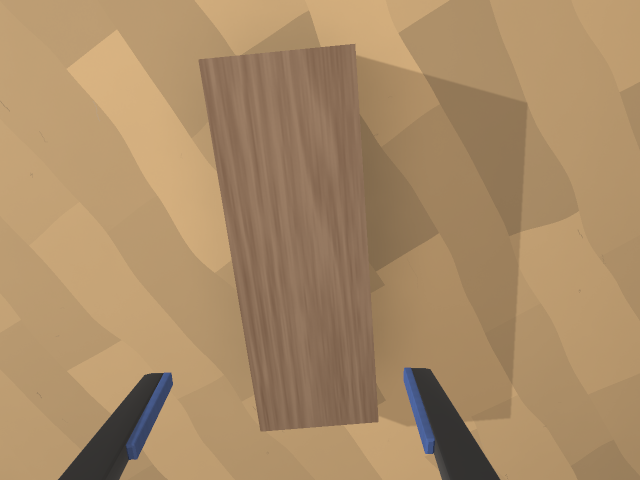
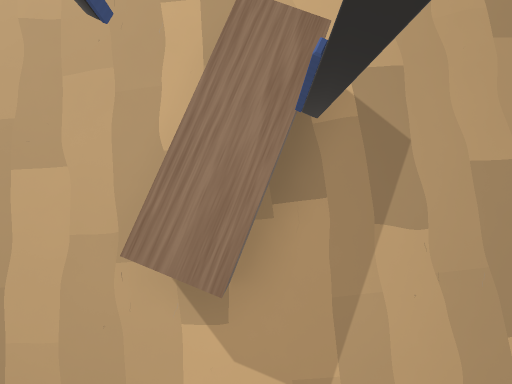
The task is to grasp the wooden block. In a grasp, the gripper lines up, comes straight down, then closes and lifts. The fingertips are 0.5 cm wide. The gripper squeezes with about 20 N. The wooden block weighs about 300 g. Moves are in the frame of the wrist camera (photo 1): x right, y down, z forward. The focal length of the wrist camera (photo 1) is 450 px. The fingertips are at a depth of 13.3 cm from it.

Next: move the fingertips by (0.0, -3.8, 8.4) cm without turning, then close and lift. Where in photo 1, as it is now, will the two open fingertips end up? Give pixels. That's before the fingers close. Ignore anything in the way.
(229, 244) and (370, 242)

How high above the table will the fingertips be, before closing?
2.9 cm

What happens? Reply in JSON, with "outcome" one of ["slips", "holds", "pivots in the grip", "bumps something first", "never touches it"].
{"outcome": "holds"}
